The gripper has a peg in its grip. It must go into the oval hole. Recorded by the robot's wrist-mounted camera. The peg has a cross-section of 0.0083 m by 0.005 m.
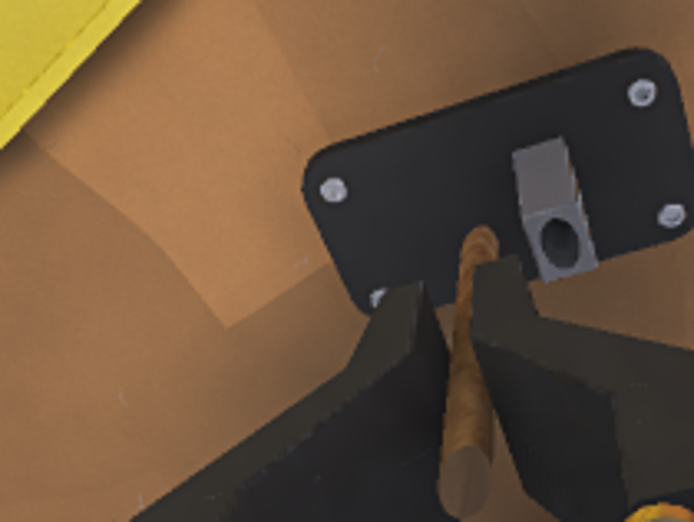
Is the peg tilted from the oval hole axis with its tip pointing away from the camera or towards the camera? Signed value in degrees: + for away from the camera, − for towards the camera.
+9

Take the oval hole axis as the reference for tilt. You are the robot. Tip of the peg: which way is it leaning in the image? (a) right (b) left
a

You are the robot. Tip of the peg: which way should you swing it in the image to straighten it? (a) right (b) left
b

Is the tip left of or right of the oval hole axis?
left

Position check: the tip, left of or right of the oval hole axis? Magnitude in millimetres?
11 mm left

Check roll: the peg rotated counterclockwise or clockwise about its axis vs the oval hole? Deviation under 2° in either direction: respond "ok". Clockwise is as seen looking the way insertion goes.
clockwise

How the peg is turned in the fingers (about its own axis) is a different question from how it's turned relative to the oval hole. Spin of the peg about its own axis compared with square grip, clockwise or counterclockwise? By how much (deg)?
26° clockwise
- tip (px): (479, 253)
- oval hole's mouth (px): (560, 244)
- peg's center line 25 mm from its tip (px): (474, 338)
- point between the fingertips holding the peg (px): (474, 347)
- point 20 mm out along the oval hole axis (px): (576, 328)
